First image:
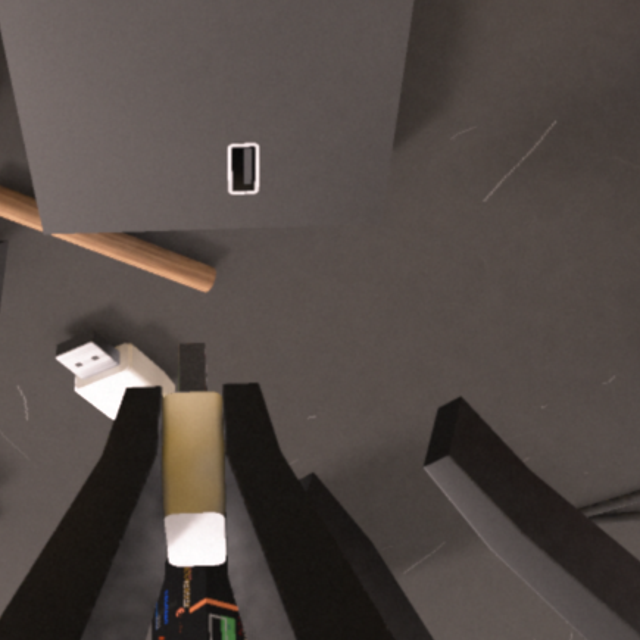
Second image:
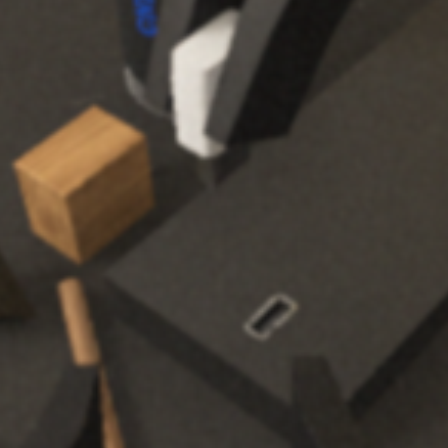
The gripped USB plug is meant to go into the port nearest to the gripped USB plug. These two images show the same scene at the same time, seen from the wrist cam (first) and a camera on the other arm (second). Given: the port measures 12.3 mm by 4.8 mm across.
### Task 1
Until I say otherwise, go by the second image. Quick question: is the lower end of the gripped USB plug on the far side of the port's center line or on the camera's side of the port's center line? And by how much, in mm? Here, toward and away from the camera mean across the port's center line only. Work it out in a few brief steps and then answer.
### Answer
The second image: tip at x=225, y=169, port at x=270, y=316
The first image: tip at x=193, y=363, port at x=243, y=169
Let g be the gap along the axis, d the offset away from the second image's camera, and s the offset to the right in the second image
s ≈ -9.4 mm
In the second image it looks 31.5 mm out along the axis: 0.61 g + 0.79 d + 0.03 s = 31.5
In the first image it looks 32.7 mm out along the axis: 0.69 g - 0.56 d - 0.46 s = 32.7
Solving: g = 45.4 mm, d = 5.2 mm
Answer: 5.2 mm to the far side
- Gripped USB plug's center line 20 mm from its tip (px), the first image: x=194, y=462
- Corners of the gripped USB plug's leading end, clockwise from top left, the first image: x=178, y=342, x=205, y=341, x=207, y=382, x=181, y=383
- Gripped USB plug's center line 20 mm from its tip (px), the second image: x=221, y=96
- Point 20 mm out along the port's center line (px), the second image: x=270, y=263
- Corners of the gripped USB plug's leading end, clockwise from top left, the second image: x=198, y=180, x=235, y=150, x=251, y=159, x=214, y=189
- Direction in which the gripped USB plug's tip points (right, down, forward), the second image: [0.05, 0.63, 0.78]
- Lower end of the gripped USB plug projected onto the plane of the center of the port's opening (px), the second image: x=232, y=301
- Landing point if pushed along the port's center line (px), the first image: x=190, y=179
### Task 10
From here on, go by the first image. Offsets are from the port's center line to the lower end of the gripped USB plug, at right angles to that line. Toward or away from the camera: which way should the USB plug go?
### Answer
Toward the camera
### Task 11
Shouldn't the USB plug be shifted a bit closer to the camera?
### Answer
Yes
